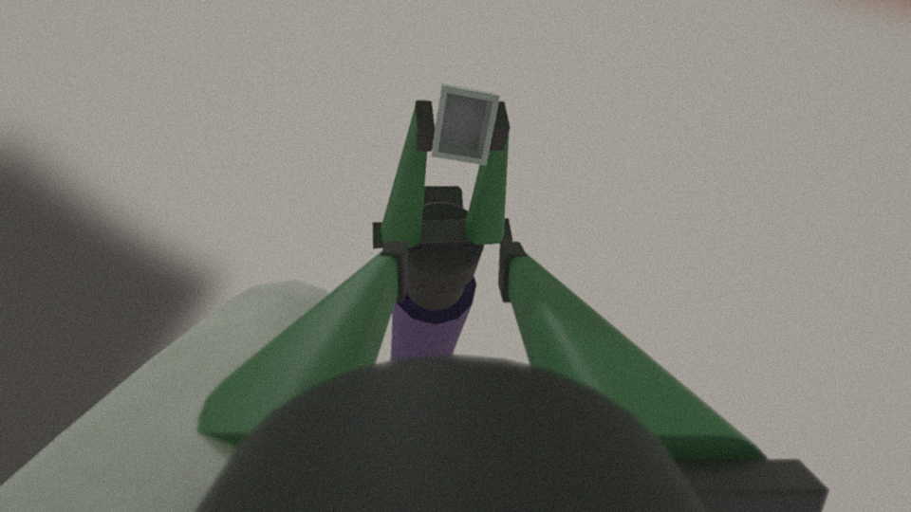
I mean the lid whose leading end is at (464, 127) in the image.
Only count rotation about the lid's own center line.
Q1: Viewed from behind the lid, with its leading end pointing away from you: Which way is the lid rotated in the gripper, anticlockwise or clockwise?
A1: anticlockwise
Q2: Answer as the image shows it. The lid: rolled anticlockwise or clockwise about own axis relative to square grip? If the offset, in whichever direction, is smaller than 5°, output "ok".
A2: clockwise
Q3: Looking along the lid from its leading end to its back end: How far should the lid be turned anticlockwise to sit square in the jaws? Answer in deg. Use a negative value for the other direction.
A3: 8.7
